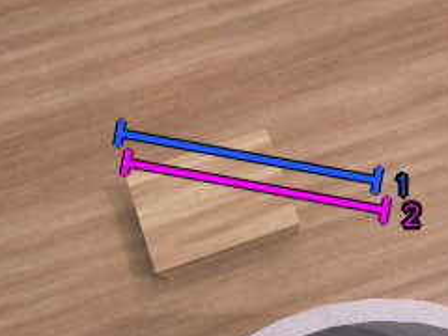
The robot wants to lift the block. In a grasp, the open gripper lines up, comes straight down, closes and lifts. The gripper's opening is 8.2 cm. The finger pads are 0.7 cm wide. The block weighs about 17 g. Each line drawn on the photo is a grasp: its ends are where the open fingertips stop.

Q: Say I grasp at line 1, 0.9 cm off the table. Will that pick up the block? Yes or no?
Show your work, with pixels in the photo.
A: Open fingertips: (119, 133) and (377, 180)
Way in: clear.
The fingers overlap it by 1.3 cm from their tips.
They meet a corner or a slope.
That's too steep for friction to hold.
Answer: No
